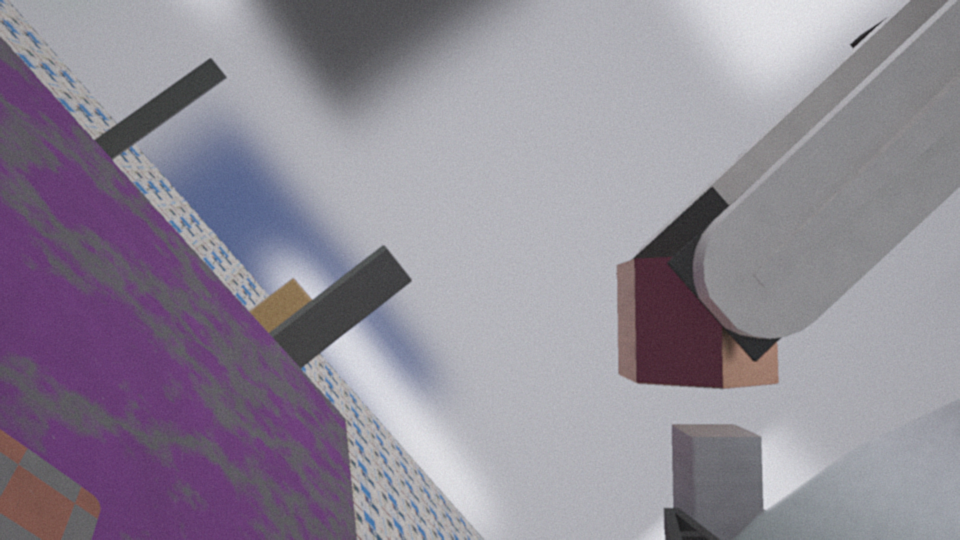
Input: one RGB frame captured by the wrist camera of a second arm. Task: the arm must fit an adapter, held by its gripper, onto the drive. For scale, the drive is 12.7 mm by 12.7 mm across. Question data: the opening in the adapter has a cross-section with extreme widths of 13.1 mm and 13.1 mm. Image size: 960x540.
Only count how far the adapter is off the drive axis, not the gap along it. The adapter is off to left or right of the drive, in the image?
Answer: Left
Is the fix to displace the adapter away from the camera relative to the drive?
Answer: No
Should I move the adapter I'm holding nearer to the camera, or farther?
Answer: I should move it nearer.
